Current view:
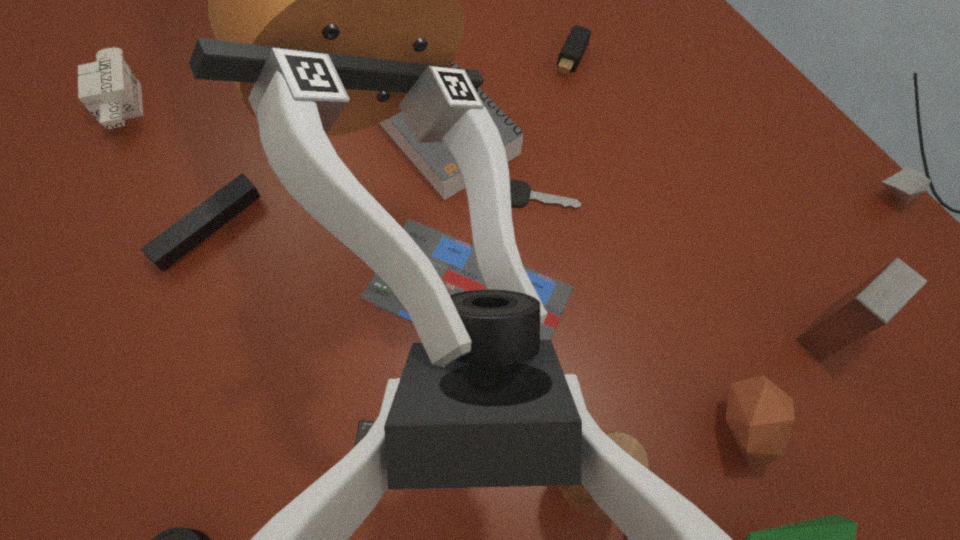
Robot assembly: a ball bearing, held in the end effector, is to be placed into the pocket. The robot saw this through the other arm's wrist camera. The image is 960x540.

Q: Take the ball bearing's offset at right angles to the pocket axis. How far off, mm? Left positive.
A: 1 mm

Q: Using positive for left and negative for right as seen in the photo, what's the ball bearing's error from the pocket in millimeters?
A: +1 mm

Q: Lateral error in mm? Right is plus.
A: -1 mm

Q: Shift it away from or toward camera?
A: Toward

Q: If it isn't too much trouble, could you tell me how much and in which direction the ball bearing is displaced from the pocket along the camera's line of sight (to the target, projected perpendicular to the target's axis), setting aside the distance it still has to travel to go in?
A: 20 mm away from the camera
